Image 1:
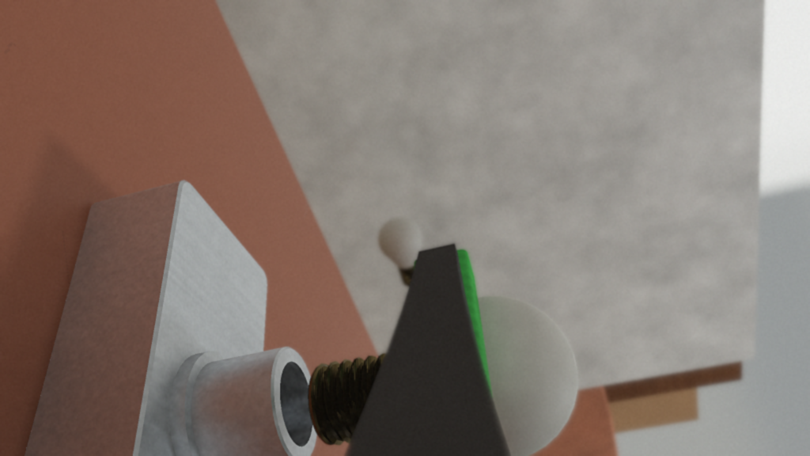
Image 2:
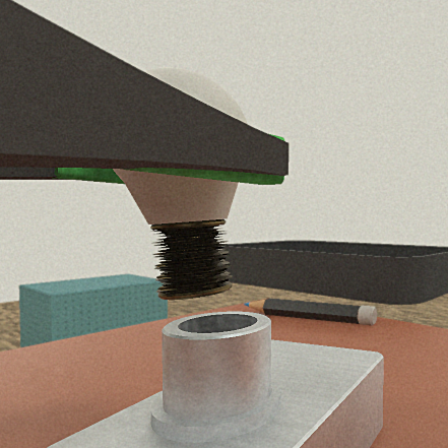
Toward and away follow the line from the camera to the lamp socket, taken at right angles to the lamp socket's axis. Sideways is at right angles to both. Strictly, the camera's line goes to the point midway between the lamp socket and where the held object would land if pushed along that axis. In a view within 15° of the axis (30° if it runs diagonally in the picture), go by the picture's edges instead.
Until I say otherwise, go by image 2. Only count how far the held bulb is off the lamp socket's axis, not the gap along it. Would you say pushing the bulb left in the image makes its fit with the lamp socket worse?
Yes
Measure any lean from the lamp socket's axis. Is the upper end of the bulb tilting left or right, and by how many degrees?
Left, 4.7 degrees
